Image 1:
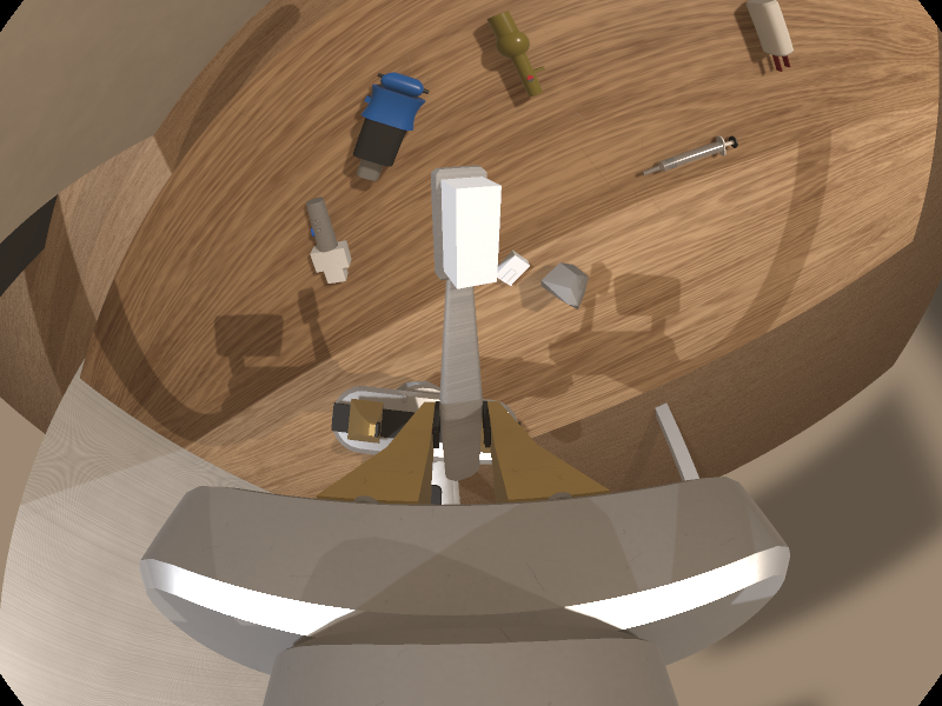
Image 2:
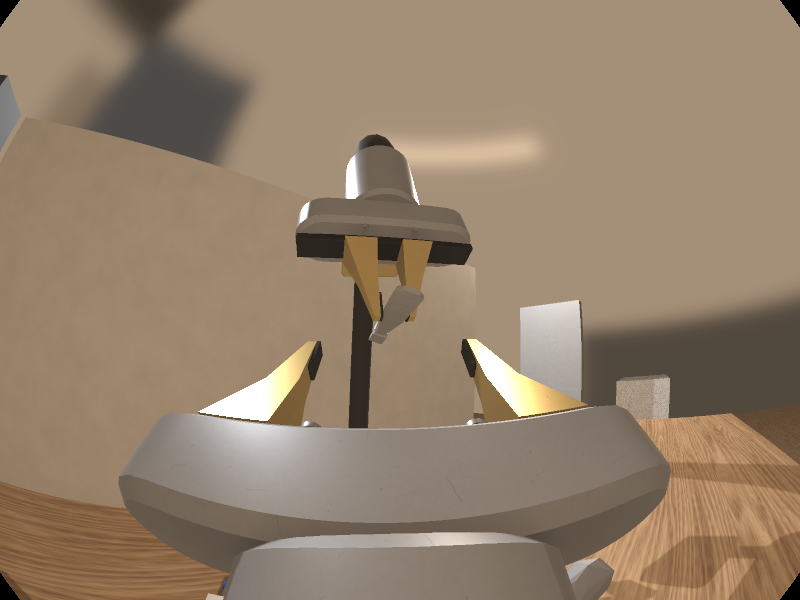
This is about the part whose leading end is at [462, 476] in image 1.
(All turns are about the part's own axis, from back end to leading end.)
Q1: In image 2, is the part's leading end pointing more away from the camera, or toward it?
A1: Toward
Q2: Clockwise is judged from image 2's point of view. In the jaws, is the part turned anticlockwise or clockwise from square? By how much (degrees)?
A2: Clockwise, 20°
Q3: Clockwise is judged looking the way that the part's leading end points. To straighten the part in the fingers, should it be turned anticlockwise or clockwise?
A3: Clockwise
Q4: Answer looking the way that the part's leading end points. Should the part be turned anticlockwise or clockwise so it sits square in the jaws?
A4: Clockwise
